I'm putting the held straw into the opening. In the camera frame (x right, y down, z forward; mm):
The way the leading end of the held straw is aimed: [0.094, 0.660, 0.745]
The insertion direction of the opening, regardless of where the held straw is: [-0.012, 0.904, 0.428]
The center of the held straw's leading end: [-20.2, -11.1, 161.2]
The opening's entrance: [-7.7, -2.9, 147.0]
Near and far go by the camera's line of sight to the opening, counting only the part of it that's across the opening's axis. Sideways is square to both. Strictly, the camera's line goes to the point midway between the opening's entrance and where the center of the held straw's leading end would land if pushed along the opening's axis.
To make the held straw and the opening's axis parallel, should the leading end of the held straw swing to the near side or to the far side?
near side

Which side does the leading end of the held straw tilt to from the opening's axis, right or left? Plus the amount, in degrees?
8° right

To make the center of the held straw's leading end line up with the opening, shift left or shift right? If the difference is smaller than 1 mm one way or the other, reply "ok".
right

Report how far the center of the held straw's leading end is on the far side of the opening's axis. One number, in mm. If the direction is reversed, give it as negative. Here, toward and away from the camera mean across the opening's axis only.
17
